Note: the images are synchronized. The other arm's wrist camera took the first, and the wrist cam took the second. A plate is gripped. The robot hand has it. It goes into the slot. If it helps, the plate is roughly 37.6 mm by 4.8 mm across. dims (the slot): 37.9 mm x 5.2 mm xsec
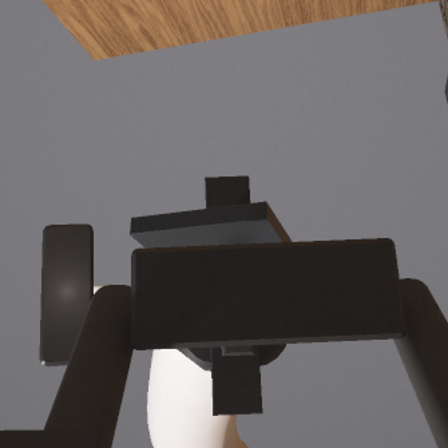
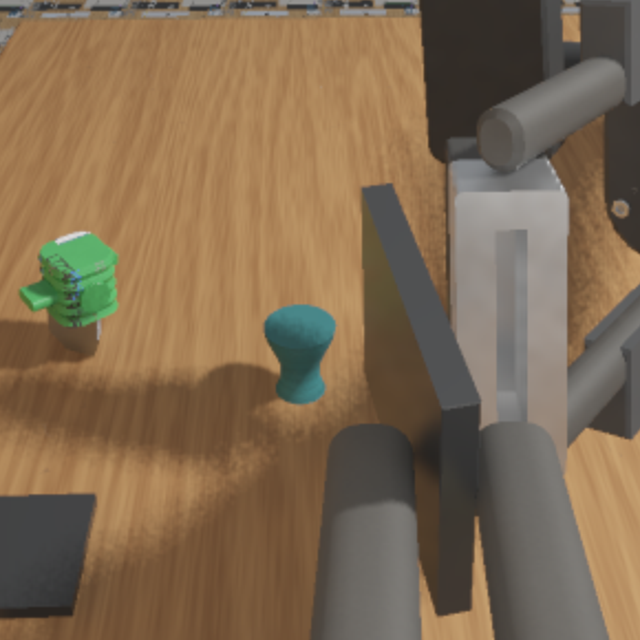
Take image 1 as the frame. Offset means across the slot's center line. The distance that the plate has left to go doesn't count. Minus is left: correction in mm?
14 mm
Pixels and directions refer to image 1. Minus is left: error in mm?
-14 mm
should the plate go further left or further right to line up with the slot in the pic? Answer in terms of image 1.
further right
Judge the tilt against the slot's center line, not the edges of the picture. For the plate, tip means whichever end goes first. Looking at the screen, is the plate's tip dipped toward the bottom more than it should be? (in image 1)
No
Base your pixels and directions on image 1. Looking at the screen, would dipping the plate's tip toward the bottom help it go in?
Yes
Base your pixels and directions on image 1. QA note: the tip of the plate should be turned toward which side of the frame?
Right
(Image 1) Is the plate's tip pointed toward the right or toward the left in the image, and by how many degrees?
Toward the left, 18°
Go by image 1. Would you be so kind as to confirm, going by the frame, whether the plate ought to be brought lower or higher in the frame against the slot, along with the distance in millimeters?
Lower, 22 mm
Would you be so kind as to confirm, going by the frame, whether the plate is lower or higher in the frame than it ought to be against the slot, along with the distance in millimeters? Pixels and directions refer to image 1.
Higher, 22 mm
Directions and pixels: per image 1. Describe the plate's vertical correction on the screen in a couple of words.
Move it down
